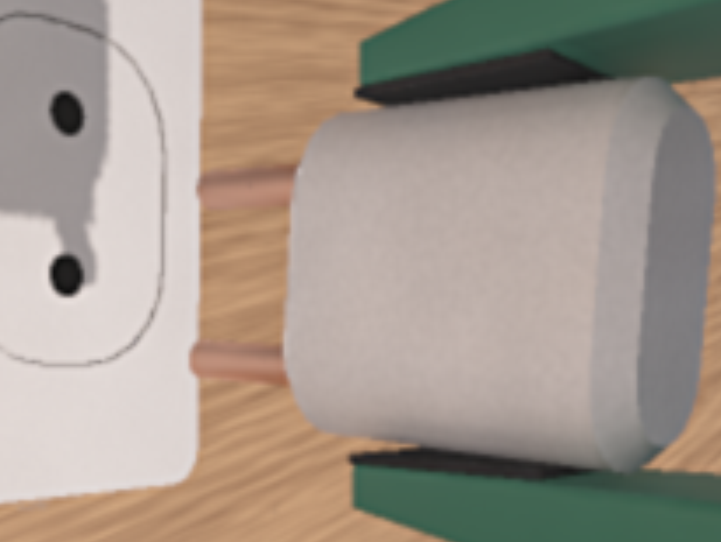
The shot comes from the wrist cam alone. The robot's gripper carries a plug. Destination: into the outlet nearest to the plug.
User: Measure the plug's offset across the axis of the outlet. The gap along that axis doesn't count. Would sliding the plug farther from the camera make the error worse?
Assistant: Yes
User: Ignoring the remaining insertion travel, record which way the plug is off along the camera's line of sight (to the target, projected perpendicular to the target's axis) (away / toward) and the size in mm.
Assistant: Away, 5.4 mm
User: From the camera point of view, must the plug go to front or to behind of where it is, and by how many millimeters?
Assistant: To front, 5.4 mm
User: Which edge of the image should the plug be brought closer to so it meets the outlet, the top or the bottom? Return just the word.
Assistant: top
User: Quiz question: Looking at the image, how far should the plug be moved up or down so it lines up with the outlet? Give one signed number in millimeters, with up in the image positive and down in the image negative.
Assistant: +10.8 mm
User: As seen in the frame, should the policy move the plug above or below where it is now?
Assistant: Above
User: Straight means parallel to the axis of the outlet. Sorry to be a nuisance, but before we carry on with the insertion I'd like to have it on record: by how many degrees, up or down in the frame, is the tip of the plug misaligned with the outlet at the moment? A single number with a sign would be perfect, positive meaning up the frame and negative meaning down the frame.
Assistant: +3°
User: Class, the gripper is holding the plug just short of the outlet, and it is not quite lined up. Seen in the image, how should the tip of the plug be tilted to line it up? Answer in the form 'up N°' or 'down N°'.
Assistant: down 3°
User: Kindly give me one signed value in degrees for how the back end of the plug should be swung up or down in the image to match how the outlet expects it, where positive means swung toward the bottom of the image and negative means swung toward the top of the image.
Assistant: -3°
